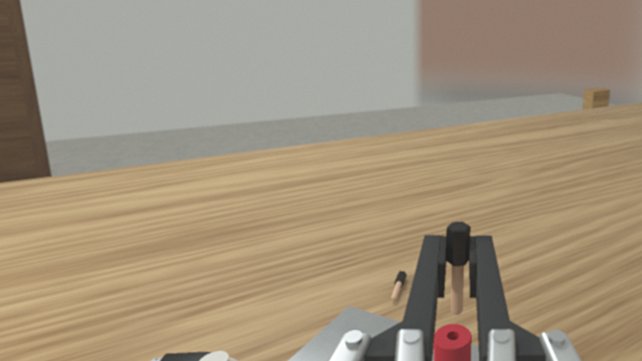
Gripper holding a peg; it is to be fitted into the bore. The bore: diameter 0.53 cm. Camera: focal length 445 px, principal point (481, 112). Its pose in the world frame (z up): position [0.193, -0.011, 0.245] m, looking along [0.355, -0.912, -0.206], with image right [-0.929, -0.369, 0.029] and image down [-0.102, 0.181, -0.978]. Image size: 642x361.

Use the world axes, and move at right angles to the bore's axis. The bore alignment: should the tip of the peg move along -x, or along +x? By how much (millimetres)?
+x, 1.8 mm
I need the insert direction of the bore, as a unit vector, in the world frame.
[0.00, 0.00, -1.00]
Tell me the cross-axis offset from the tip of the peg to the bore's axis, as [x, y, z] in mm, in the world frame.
[1.8, -0.4, 0.0]
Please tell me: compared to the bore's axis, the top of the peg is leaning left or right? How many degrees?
0°
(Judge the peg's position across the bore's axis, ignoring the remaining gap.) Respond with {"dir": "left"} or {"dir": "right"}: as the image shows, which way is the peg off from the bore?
{"dir": "right"}
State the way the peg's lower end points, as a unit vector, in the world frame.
[0.00, 0.00, -1.00]
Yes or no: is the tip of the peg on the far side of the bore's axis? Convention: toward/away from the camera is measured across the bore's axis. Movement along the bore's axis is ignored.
No
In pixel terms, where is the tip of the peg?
(456, 313)
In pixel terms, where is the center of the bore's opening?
(452, 335)
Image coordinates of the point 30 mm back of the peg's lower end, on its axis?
(458, 246)
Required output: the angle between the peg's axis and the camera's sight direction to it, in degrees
54°
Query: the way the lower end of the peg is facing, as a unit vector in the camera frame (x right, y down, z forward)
[-0.03, 0.98, 0.21]
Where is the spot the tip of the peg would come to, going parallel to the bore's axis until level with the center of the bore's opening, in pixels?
(456, 337)
